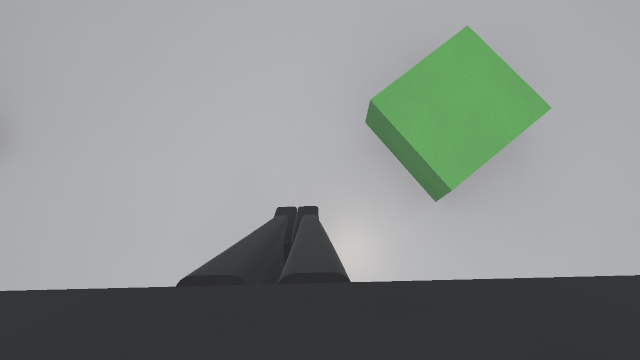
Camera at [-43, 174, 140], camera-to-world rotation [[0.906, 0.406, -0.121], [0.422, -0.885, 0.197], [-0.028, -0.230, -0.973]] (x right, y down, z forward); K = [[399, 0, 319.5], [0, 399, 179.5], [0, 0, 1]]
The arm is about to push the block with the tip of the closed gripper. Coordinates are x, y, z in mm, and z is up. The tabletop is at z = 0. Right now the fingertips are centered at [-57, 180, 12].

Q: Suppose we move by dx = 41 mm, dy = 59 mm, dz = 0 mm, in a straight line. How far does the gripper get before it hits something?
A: About 35 mm

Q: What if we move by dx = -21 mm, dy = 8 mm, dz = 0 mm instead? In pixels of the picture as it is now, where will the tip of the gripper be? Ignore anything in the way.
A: [253, 186]

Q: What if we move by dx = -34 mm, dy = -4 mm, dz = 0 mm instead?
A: [201, 203]

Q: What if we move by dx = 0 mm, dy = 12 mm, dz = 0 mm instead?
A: [314, 202]

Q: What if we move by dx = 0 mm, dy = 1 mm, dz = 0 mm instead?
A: [299, 234]

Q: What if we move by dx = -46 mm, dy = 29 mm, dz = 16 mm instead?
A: [202, 83]
